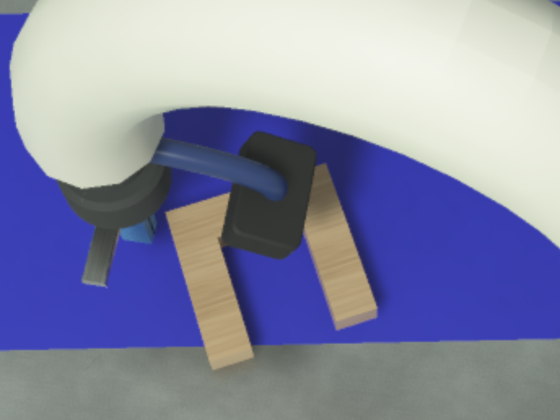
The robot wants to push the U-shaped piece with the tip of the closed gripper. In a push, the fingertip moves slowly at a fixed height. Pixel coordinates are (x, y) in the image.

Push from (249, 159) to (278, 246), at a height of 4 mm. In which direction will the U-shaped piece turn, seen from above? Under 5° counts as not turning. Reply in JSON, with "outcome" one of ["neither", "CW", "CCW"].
{"outcome": "CW"}
